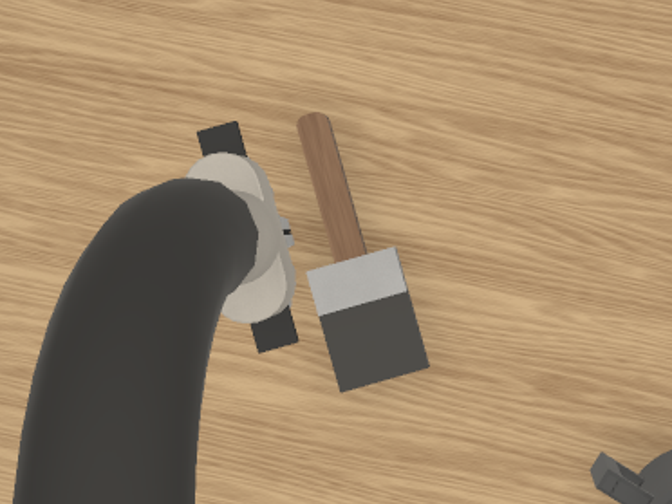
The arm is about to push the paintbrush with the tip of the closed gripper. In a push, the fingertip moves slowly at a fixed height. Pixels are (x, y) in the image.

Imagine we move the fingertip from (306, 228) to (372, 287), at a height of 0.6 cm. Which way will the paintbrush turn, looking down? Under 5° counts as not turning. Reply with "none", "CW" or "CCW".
none
